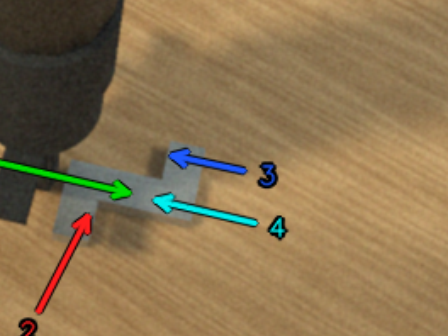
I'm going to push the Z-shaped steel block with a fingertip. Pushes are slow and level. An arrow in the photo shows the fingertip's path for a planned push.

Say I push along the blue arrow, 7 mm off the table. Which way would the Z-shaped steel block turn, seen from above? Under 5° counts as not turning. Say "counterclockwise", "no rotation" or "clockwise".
counterclockwise
